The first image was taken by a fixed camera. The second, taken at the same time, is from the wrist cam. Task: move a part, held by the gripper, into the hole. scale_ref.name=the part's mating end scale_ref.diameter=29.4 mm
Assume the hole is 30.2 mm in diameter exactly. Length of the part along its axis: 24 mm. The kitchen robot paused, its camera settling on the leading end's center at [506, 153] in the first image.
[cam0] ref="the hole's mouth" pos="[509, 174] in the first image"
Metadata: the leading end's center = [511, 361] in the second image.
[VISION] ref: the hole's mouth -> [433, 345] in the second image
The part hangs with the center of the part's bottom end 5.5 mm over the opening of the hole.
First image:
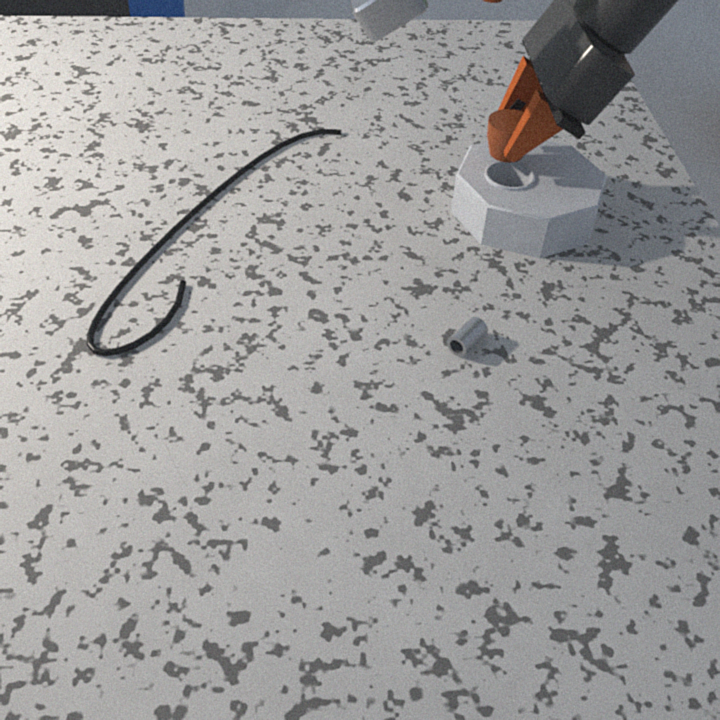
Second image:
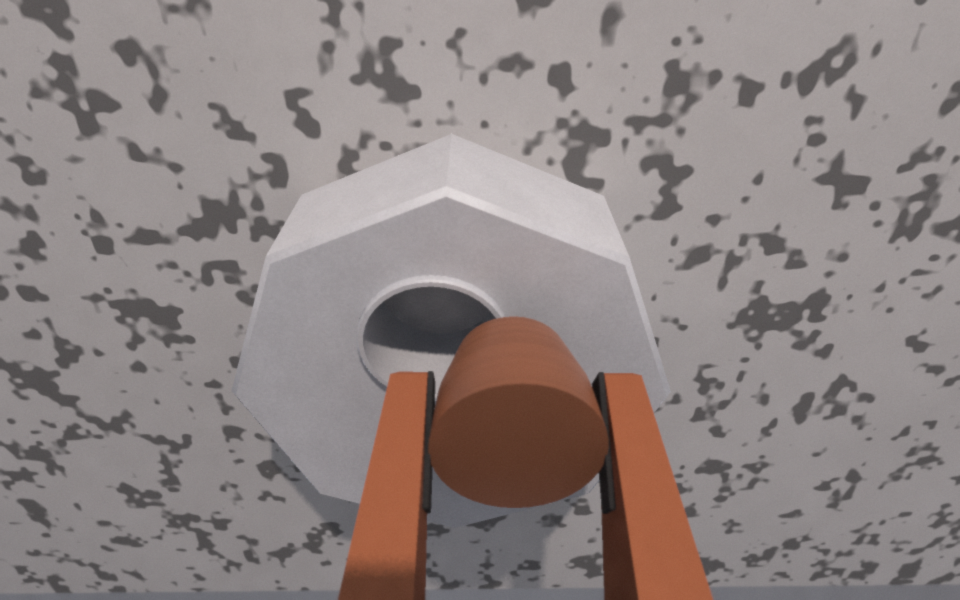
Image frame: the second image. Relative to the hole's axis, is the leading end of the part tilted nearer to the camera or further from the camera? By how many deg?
0°
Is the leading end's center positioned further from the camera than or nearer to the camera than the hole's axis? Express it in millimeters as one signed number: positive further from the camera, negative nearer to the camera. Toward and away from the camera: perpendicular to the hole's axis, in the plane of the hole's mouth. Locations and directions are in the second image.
-0.4
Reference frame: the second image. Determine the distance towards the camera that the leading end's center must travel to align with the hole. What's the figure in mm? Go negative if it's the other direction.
-0.4
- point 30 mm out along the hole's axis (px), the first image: [517, 134]
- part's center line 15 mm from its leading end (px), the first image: [509, 133]
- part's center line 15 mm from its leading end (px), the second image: [515, 413]
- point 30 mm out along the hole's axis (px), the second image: [423, 453]
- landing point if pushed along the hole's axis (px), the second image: [510, 344]
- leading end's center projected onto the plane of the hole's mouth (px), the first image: [504, 160]
